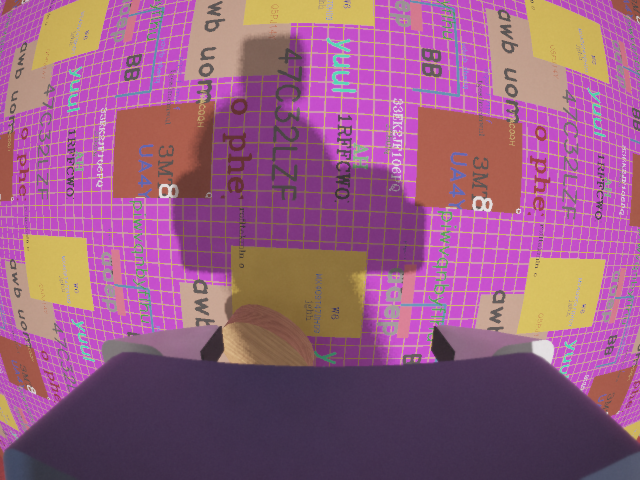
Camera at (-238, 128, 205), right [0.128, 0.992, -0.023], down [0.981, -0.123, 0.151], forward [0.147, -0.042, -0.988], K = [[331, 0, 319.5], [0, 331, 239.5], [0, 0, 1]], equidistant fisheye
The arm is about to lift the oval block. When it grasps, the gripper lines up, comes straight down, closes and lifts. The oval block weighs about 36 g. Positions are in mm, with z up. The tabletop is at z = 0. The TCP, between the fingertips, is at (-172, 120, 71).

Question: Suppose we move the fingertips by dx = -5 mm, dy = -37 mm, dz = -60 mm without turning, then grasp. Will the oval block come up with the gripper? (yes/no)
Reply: no

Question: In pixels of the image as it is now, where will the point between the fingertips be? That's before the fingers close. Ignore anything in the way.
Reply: (267, 297)
